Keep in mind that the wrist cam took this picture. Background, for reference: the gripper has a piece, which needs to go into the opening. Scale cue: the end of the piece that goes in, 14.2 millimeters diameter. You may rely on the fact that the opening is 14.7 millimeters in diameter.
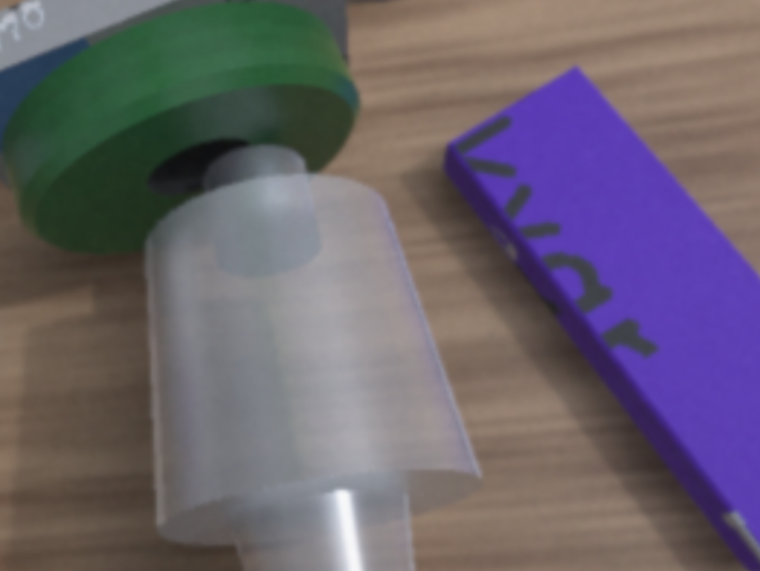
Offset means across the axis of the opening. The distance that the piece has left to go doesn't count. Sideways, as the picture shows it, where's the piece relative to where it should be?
Too far right

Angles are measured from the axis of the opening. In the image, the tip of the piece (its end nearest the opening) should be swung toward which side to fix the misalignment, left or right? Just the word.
left

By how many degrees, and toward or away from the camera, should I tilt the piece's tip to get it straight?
7 degrees, toward the camera.

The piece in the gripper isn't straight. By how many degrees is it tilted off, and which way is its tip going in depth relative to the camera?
7°, tip away from the camera

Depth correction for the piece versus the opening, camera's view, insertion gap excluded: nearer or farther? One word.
nearer
